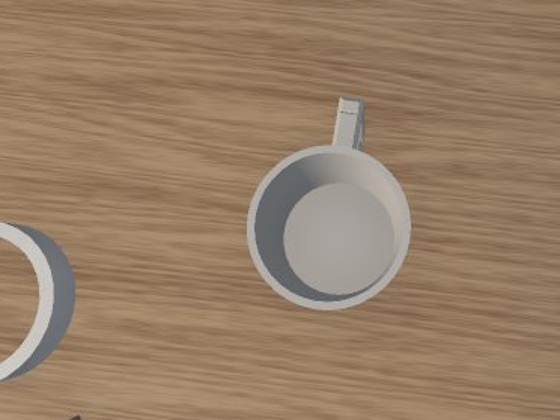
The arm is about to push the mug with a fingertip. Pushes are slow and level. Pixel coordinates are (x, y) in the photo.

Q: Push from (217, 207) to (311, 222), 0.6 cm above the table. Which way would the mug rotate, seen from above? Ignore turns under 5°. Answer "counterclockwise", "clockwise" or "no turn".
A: no turn
